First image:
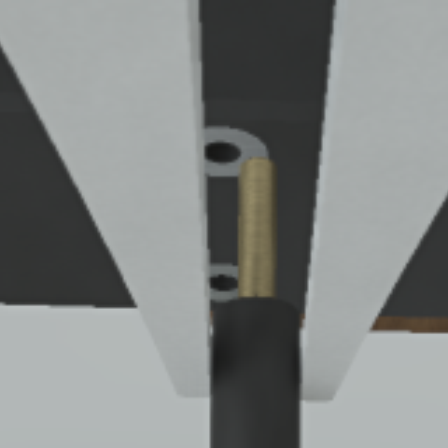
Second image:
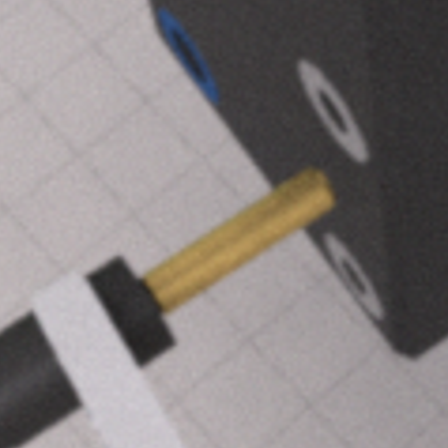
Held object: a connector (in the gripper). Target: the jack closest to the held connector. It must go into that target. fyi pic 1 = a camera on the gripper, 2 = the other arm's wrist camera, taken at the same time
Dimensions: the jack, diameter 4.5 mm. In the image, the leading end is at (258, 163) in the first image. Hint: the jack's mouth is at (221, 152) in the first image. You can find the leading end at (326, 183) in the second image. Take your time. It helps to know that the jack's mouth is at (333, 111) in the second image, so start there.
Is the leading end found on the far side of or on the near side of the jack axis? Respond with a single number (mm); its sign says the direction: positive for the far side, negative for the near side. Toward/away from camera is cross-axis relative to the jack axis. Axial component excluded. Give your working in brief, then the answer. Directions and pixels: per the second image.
The second image: leading end at (326, 183), jack at (333, 111)
The first image: leading end at (258, 163), jack at (221, 152)
Let g be the gap along the axis, d the offset away from the second image's camera, and s the offset downward in the second image
s ≈ 4.9 mm
In the second image it looks 3.8 mm out along the axis: 0.98 g + 0.21 d = 3.8
In the first image it looks 4.0 mm across the axis (right is positive): 0.93 d + 0.37 s = 4.0
Solving: g = 3.4 mm, d = 2.4 mm
Answer: 2.4
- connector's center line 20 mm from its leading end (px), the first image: (256, 333)
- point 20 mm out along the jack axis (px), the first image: (214, 317)
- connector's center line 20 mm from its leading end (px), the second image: (127, 313)
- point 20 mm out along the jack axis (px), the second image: (132, 238)
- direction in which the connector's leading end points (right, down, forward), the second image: [0.82, -0.52, 0.23]
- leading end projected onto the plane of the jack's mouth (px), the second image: (359, 162)
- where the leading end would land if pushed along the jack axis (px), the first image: (259, 136)
